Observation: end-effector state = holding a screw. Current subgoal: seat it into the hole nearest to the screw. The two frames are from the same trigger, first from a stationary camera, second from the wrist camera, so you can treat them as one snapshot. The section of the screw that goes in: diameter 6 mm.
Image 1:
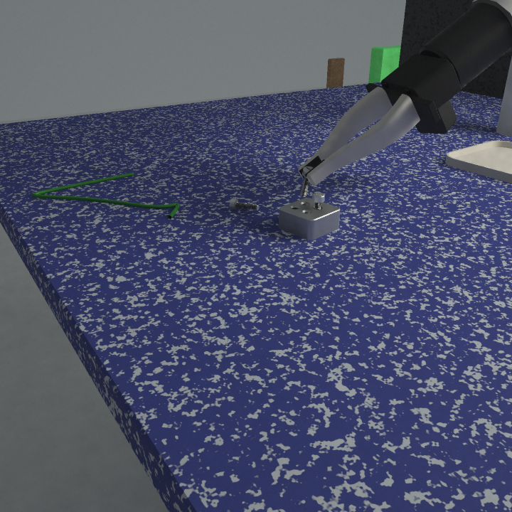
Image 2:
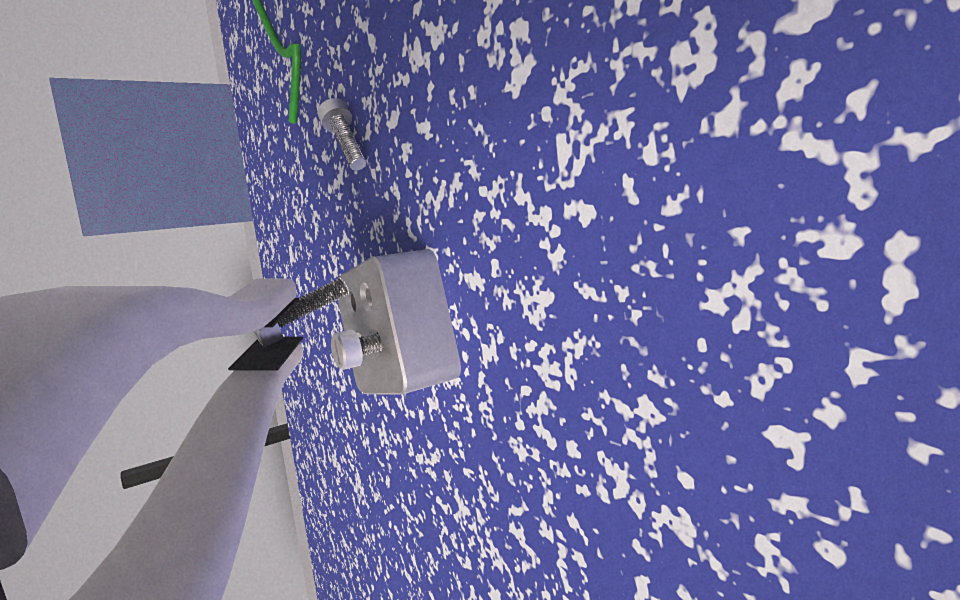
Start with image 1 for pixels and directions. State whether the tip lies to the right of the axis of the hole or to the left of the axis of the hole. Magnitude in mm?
left, 2 mm
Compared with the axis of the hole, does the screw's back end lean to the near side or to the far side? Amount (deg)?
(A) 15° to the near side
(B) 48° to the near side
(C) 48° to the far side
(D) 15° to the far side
A
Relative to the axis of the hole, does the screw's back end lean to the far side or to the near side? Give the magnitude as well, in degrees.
near side, 15°
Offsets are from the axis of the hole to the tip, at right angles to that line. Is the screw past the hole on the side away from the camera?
Yes
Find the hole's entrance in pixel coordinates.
(305, 203)
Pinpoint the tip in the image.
(303, 195)
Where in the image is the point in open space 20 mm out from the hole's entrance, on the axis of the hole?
(306, 183)
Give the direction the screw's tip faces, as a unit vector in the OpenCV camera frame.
[-0.13, 0.74, 0.66]
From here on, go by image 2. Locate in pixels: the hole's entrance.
(365, 297)
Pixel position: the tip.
(344, 285)
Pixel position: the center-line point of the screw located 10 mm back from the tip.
(314, 300)
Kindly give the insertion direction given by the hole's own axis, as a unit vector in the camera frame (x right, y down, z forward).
[0.82, -0.17, 0.54]
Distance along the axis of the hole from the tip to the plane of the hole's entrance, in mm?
7 mm
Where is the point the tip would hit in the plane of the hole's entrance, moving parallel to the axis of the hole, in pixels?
(364, 282)
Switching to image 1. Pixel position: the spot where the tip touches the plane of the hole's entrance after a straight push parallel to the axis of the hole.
(303, 201)
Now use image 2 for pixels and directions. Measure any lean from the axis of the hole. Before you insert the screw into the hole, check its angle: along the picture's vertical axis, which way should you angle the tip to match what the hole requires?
Down
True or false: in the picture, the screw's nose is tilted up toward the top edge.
True
